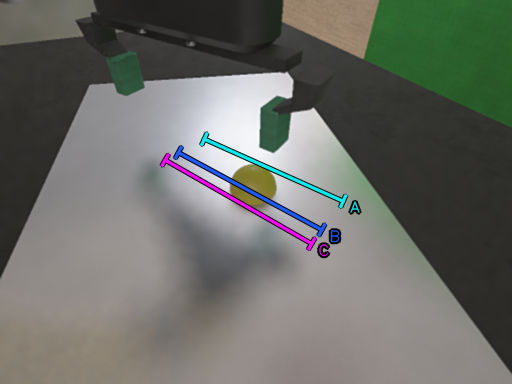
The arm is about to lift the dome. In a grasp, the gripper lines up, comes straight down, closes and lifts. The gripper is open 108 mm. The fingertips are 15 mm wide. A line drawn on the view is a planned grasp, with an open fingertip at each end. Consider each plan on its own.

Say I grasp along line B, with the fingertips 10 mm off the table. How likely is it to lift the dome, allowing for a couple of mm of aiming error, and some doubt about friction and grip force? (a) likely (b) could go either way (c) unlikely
c

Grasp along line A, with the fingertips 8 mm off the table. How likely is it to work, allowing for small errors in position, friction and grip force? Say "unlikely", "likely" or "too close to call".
unlikely
